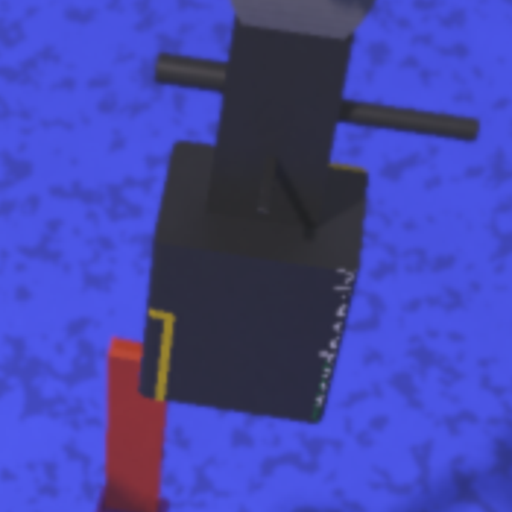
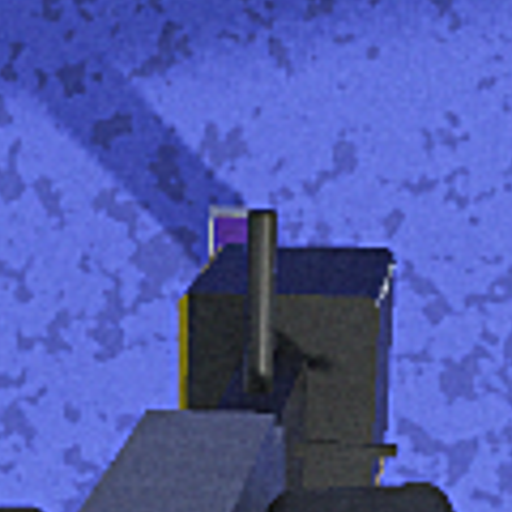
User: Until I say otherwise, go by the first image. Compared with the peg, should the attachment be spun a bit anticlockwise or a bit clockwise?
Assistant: clockwise
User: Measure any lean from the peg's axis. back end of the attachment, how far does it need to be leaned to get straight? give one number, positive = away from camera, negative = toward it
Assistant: -9.9°
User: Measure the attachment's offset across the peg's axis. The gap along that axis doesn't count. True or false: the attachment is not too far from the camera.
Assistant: True
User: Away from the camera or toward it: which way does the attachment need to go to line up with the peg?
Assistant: away
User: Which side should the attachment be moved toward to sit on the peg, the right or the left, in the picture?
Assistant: left
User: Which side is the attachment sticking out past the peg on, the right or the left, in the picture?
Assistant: right
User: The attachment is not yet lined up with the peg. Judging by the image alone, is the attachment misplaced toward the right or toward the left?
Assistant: Toward the right
